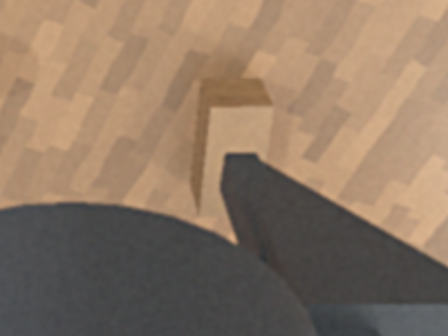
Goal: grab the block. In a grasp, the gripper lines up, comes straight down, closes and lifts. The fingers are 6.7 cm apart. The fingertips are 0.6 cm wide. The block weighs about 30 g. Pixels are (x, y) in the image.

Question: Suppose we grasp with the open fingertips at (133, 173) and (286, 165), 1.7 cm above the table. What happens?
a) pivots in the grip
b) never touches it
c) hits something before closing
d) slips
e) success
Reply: e
